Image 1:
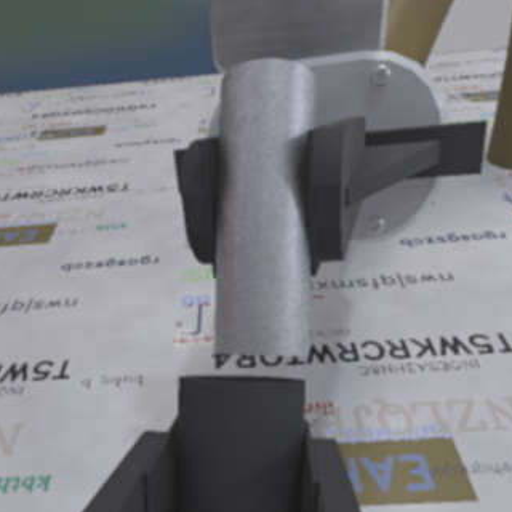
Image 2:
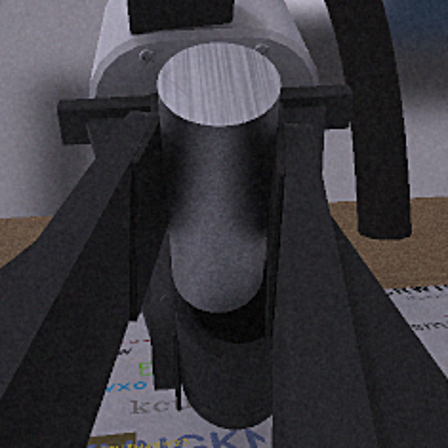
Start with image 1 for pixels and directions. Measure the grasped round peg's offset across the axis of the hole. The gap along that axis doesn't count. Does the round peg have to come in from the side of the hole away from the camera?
No
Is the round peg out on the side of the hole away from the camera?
No
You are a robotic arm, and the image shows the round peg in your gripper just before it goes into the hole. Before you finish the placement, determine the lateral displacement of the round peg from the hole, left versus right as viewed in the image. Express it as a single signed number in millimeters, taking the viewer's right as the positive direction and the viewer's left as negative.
+3.1 mm
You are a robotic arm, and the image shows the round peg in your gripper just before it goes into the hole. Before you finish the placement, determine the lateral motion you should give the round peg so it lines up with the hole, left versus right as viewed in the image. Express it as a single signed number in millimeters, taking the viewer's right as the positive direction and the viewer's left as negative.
-3.1 mm
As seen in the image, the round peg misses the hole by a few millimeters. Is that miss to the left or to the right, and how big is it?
To the right, 3.1 mm
